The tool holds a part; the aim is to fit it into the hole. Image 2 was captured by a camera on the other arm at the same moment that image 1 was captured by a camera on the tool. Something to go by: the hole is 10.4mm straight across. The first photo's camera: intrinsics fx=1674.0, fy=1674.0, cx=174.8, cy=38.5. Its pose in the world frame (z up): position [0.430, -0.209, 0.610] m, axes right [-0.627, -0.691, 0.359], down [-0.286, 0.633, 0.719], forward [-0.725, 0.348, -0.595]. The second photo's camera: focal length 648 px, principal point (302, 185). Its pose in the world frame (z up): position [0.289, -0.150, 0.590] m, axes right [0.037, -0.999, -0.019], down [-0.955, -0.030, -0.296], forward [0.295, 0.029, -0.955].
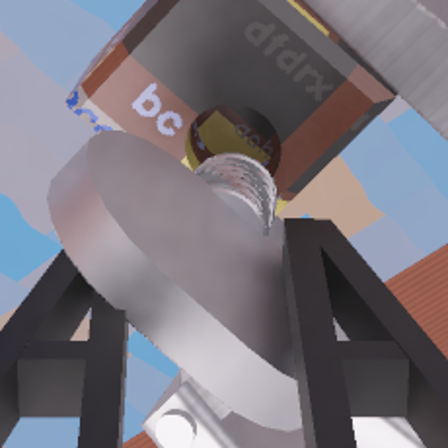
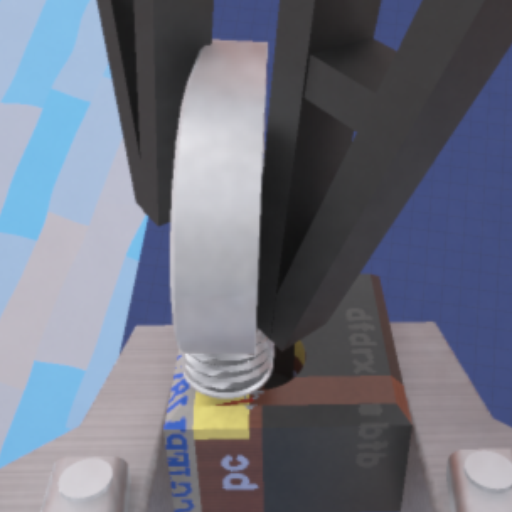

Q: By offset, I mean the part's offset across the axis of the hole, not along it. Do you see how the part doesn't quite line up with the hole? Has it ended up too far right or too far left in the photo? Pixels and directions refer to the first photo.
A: It's ended up too far right.
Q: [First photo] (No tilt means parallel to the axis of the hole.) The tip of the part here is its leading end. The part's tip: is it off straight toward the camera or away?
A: Away, by 3°.
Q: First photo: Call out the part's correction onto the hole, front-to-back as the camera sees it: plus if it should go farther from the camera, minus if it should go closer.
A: -4 mm
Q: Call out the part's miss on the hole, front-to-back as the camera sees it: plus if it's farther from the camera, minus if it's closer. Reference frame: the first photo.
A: +4 mm
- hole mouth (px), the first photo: (232, 149)
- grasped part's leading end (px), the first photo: (232, 194)
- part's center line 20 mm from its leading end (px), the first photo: (205, 268)
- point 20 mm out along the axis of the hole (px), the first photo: (203, 229)
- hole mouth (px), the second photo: (259, 355)
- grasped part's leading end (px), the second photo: (227, 367)
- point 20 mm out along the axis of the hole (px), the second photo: (255, 204)
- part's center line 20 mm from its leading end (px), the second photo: (229, 205)
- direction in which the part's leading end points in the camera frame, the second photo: [-0.06, 0.89, 0.46]
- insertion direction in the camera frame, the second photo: [-0.01, 0.87, 0.49]
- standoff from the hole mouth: 1 mm
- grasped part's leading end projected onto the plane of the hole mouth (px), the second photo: (228, 376)
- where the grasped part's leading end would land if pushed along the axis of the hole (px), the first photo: (234, 188)
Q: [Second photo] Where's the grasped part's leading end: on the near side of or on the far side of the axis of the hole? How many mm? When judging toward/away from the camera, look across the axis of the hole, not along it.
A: 3 mm to the near side
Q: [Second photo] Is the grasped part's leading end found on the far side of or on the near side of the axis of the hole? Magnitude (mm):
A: 3 mm to the near side
